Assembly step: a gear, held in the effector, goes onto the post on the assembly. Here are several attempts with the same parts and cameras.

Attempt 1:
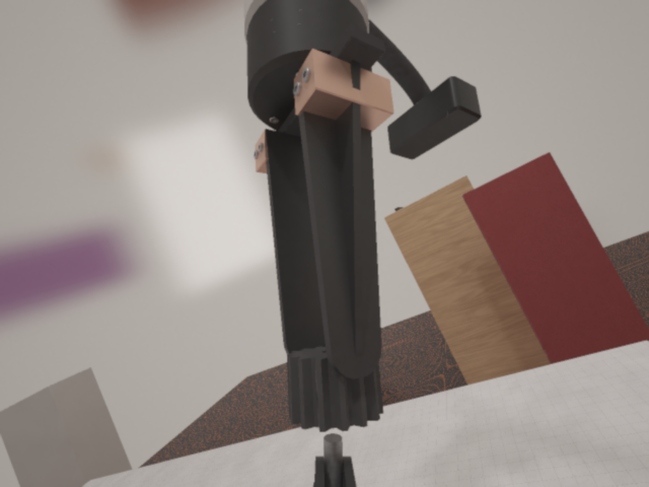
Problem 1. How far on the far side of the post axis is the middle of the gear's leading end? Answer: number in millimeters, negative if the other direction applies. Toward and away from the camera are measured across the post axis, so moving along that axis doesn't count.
0.2
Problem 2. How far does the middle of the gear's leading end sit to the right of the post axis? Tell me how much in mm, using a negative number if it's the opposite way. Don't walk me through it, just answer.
1.3

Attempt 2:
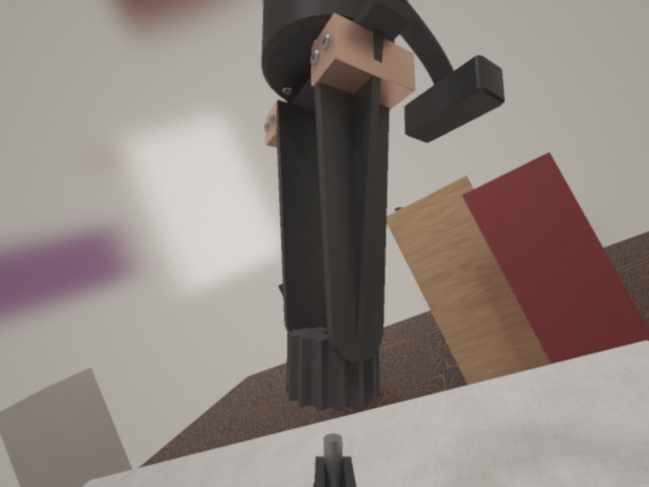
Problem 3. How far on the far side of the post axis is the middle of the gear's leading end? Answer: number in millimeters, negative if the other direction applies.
0.0
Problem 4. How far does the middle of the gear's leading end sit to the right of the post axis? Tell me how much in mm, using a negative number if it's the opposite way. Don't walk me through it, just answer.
0.0

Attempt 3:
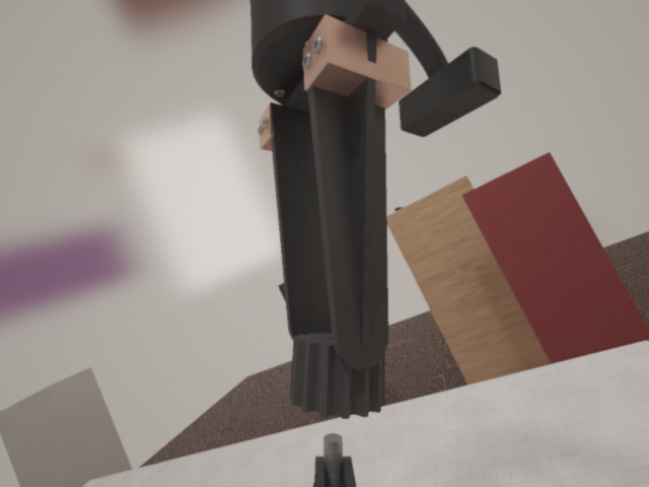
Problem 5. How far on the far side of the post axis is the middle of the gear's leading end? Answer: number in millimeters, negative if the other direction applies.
-0.6
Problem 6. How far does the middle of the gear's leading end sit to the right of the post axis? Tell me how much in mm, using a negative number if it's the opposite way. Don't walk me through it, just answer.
1.5

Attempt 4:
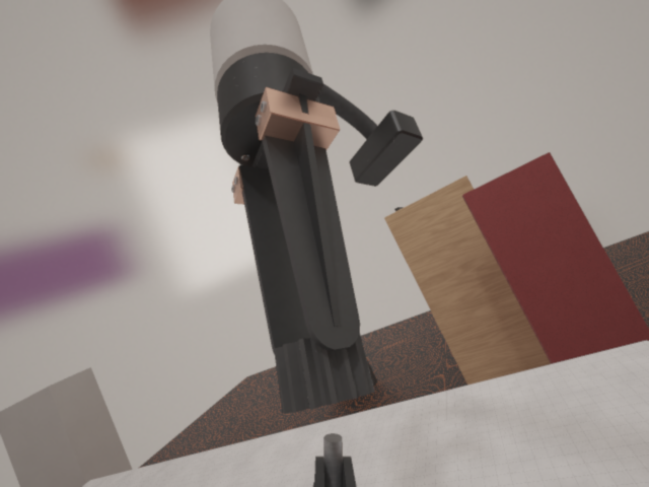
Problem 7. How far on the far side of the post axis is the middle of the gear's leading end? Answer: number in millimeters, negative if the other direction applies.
-1.0
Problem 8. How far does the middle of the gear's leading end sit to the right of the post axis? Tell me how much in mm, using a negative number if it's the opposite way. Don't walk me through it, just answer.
-1.6

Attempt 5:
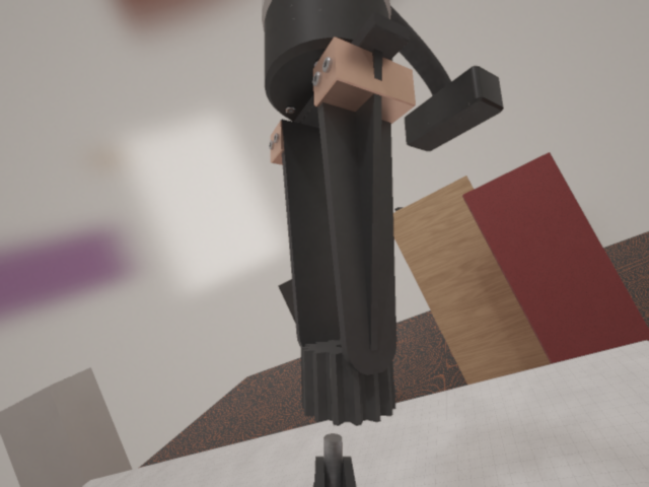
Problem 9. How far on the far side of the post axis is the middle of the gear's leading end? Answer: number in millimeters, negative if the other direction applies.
1.2
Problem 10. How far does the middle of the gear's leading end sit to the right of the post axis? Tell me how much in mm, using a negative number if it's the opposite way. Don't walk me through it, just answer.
6.4

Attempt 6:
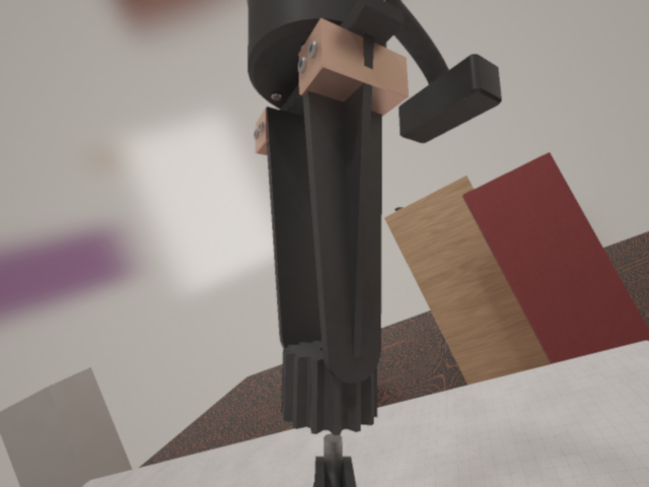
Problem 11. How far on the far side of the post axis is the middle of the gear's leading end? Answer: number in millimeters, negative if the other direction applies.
-3.0
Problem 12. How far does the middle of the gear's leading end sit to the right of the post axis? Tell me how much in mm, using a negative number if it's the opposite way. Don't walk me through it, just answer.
-1.5

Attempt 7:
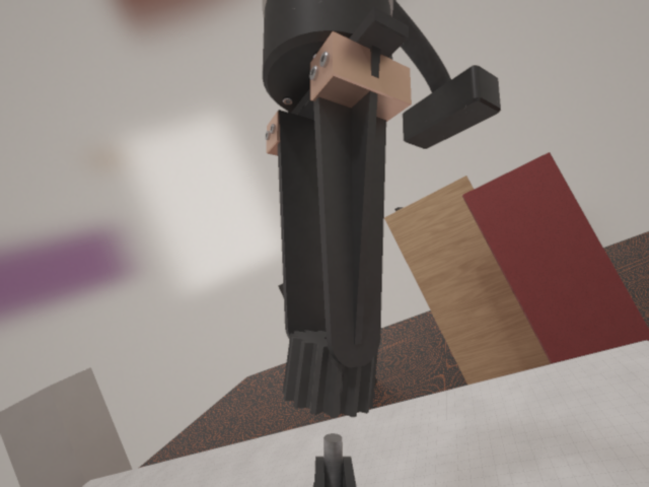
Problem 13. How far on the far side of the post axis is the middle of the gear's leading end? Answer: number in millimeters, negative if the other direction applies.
4.0
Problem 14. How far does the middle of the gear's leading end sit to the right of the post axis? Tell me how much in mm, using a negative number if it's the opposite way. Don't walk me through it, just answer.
-2.3

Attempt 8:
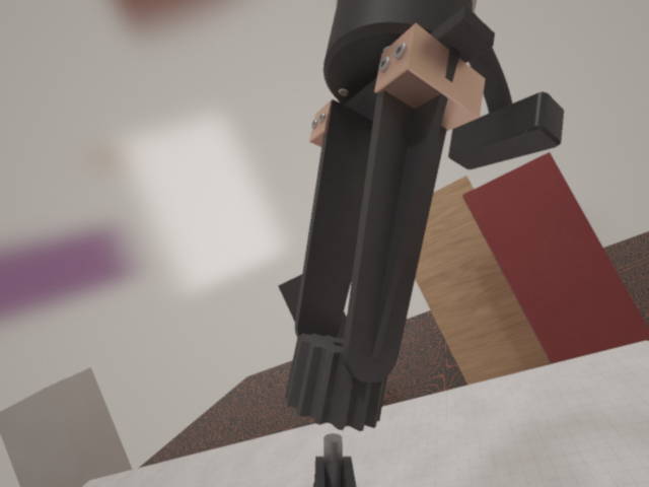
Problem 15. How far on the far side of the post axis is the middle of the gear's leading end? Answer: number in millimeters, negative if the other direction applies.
-3.4
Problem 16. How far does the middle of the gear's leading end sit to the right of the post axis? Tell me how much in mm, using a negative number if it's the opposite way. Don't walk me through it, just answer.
-0.5
